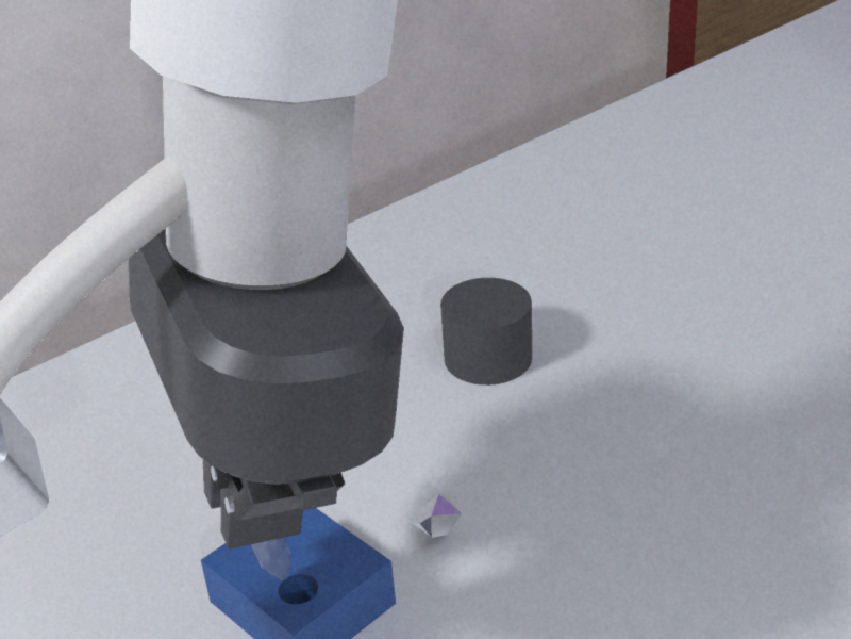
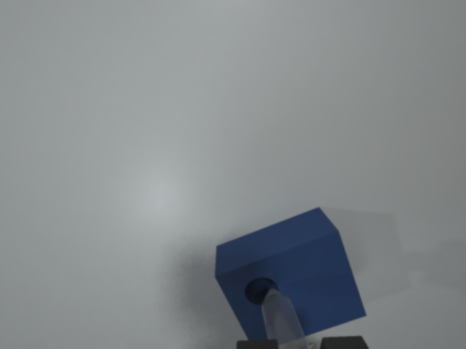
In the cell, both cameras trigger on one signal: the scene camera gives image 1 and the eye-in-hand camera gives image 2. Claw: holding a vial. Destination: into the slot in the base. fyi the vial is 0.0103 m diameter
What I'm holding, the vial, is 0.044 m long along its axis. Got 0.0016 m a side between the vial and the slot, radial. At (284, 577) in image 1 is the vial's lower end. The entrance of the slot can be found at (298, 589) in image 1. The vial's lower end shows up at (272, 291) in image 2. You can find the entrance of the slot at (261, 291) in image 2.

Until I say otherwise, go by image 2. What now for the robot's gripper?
Tilt the vial's rear end 10° to the far side, pivoting on its tip. Shift the vial 4.0 mm left and 2.5 mm to the far side. Then push it straight in.
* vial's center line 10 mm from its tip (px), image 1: (275, 557)
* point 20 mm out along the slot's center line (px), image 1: (290, 545)
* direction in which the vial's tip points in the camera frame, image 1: [0.23, 0.75, 0.62]
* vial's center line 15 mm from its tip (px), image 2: (280, 318)
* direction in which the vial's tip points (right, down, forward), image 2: [-0.02, -0.12, 0.99]
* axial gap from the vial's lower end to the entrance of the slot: 3.9 mm
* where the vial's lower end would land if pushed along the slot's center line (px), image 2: (270, 284)
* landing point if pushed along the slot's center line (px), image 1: (285, 585)
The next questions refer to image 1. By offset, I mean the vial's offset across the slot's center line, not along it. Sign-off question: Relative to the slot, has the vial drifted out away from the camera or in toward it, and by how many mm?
Out away from the camera, 2.8 mm
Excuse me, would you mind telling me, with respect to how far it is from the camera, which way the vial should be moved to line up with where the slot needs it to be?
Nearer the camera
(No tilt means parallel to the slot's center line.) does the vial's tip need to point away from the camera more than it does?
no
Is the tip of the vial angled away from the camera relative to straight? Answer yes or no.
yes
